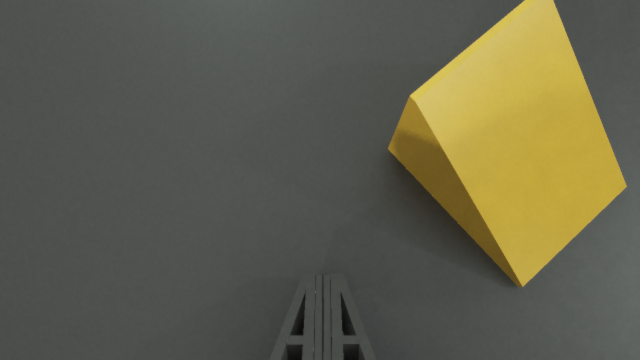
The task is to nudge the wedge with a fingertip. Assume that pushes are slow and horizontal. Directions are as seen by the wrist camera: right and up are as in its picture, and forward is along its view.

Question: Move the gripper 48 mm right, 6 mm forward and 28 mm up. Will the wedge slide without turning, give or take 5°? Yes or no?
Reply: No

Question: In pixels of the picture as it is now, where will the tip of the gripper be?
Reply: [481, 190]

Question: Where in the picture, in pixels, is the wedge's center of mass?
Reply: [499, 135]

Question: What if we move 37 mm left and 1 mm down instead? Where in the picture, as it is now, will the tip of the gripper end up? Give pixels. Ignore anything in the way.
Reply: [195, 292]

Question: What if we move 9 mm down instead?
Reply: [323, 321]

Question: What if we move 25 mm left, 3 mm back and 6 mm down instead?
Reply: [234, 312]
